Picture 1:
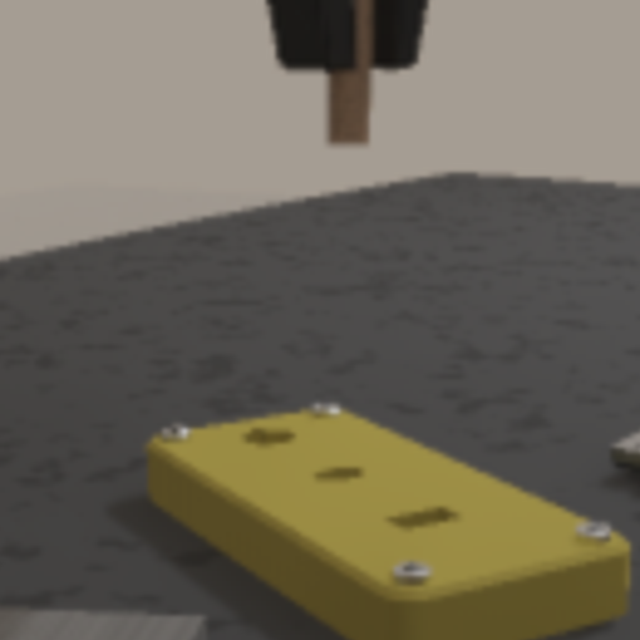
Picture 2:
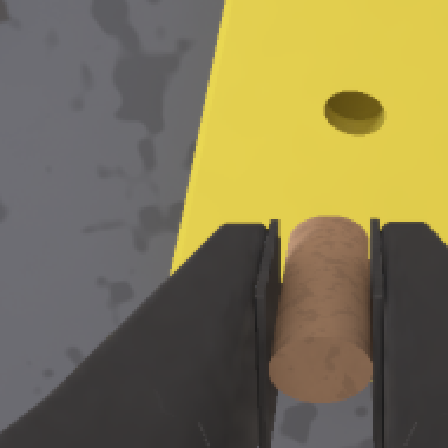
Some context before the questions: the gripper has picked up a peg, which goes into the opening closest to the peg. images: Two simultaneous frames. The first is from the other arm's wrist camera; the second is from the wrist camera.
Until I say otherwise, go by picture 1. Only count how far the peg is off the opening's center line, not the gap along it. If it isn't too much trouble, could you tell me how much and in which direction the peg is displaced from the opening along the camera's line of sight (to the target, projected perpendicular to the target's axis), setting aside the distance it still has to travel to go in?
1.4 mm away from the camera
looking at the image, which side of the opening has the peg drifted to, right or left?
right
